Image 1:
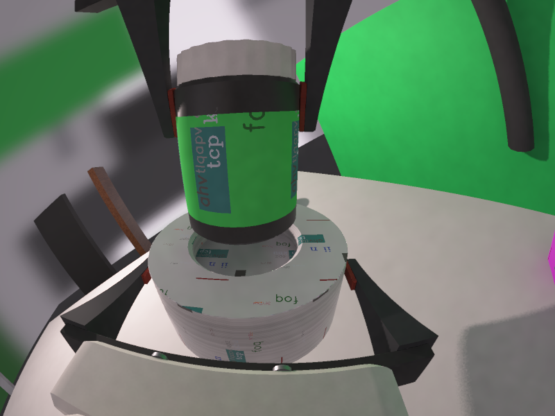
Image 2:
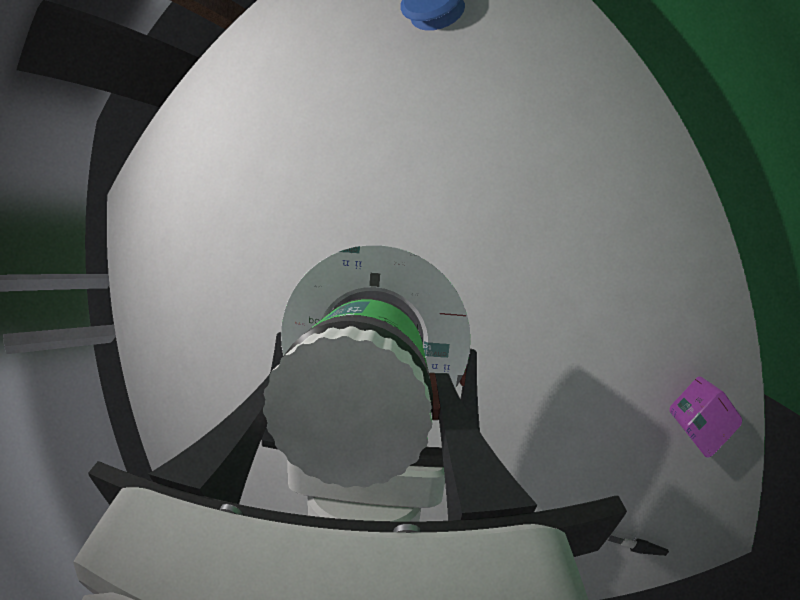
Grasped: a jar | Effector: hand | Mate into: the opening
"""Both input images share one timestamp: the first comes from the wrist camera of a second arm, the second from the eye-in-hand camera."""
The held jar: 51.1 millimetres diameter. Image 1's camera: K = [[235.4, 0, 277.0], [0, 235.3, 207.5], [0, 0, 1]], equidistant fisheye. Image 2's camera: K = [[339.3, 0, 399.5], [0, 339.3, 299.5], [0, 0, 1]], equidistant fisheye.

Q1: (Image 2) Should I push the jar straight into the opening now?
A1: Yes. It's lined up and straight, so guide it straight in.
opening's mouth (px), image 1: x=244, y=237
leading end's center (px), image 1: x=242, y=217
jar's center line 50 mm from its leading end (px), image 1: x=237, y=110
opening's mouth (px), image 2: x=371, y=343
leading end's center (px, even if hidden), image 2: x=369, y=349
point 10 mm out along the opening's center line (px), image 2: x=370, y=348
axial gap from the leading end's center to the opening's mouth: 12 mm
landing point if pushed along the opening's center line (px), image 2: x=371, y=343
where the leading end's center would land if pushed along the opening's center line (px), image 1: x=244, y=237
